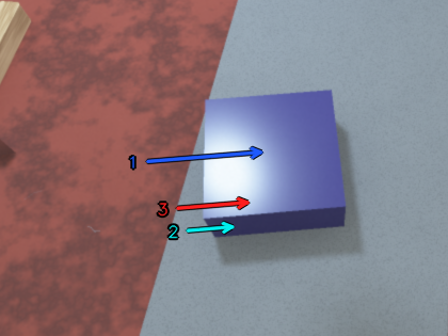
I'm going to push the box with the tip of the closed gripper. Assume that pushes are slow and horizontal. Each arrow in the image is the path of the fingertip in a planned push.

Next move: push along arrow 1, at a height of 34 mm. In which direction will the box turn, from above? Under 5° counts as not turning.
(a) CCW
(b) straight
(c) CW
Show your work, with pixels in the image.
The push goes from (147, 161) to (260, 152).
In the image, it goes mostly right.
The center of mass is at (274, 162). Projected to the push's height, it's at (272, 153).
The push's line passes through the center of mass.
Pushing right, through the center of mass, slides it with almost no turn.
Answer: b
